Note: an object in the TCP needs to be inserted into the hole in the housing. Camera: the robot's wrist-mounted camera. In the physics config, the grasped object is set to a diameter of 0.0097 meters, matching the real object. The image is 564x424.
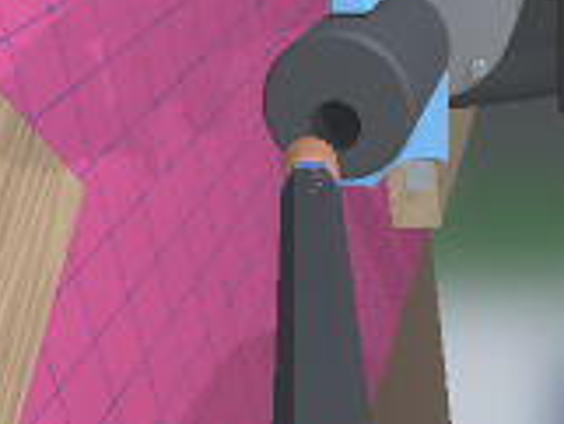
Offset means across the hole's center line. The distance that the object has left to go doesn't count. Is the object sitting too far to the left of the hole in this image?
No
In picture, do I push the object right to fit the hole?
No
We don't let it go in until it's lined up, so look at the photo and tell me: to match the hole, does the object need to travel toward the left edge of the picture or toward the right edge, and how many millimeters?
Toward the left edge, 2 mm
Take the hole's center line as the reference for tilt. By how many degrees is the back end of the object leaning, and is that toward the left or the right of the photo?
16°, toward the right.
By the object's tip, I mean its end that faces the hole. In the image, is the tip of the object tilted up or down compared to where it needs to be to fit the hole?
down
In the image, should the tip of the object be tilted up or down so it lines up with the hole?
up
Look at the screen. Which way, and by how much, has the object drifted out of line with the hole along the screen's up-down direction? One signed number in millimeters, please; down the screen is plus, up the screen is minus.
-1 mm
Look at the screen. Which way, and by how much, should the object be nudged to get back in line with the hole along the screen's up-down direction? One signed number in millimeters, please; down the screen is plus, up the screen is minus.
+1 mm
